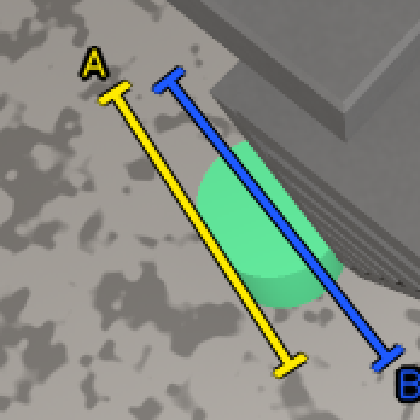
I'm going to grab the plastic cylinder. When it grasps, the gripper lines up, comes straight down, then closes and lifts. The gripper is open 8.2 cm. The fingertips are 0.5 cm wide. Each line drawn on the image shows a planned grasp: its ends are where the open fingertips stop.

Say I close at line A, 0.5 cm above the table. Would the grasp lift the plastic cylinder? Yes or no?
No
